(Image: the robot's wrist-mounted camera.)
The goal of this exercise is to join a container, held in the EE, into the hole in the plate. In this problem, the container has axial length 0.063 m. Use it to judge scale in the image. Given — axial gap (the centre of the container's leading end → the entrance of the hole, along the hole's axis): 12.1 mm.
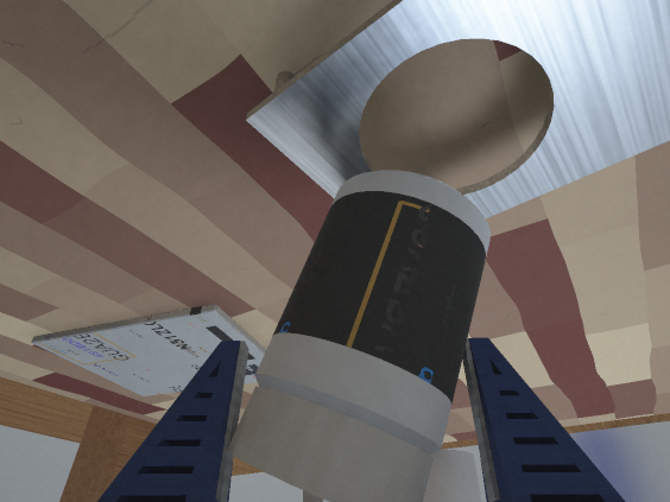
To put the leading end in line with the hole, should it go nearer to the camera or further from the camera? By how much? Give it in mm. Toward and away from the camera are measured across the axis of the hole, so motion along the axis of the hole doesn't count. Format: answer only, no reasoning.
13.4 mm nearer
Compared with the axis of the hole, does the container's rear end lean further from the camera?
yes
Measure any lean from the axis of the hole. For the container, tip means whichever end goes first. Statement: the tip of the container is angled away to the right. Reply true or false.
true
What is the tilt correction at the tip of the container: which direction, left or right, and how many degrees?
Left, 22°
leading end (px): (411, 216)
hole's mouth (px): (452, 132)
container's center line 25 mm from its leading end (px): (381, 305)
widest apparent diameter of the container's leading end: 141 px
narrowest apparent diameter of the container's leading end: 75 px
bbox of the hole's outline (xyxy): [359, 38, 553, 197]
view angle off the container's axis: 58°
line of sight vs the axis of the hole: 39°
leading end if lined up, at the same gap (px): (461, 166)
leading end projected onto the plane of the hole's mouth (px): (406, 183)
